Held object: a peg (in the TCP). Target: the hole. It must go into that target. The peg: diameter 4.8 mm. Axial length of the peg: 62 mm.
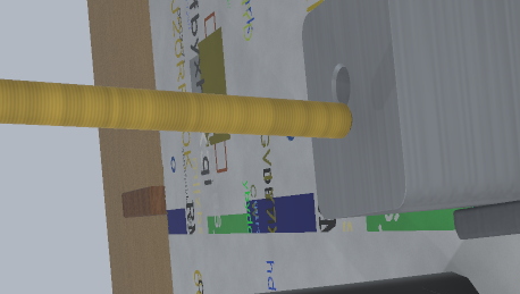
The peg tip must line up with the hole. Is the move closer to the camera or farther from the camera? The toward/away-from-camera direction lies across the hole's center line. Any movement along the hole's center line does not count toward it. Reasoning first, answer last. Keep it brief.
Tip at [345, 121], hole at [340, 86]
Gap along the axis ≈ 3.1 mm
Pushed straight in, it lands at [365, 120]
Its miss has a component of 23.9 px closer to the camera
Scale that way ≈ 2.95 px/mm
Offset = 23.9 / 2.95 = 8.1 mm
Final answer: Farther

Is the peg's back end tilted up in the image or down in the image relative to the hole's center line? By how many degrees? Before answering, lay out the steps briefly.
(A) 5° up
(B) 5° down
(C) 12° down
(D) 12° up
Tip at [345, 121]
30 mm back along its center line: [132, 108]
If it were straight, that would be at [123, 130]
The difference has a component of 21.4 px up in the image
At about 8.34 px/mm, that's 21.4 / 8.34 = 2.6 mm
Its back end leans asin(2.6 / 30) = 5° that way, so its tip points down in the image
Final answer: A

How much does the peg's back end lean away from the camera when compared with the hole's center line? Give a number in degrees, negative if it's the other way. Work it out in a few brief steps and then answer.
If it were straight, the peg would be seen about 66° from end-on
It's seen about 57° from end-on
Its back end leans 66 - 57 = 9° closer to the camera, so its tip points farther from the camera
Final answer: -9
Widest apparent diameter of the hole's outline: 40 px
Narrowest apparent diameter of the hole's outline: 16 px
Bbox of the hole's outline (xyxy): [332, 66, 348, 106]
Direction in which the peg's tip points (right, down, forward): [0.87, -0.02, 0.50]
